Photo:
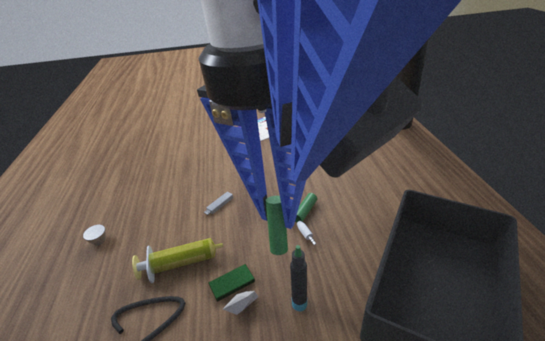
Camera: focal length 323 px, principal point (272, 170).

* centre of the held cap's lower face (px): (279, 250)
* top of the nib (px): (298, 246)
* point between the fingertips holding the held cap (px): (277, 222)
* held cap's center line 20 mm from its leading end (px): (277, 229)
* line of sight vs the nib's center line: 39.7°
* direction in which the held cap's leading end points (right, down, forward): [0.07, 0.94, 0.33]
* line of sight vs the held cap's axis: 57.0°
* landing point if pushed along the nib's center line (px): (279, 252)
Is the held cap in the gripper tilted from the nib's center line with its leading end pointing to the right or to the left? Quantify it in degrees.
0.4° right
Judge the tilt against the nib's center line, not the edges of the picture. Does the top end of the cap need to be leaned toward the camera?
Yes
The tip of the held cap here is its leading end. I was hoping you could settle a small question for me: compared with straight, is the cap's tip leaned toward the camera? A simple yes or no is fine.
Yes
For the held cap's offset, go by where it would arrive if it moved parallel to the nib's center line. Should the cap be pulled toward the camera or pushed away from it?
pushed
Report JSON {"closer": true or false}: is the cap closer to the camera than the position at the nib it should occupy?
{"closer": true}
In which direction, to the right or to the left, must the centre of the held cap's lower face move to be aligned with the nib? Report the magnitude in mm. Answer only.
16 mm right
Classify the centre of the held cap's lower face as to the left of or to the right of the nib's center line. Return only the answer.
left
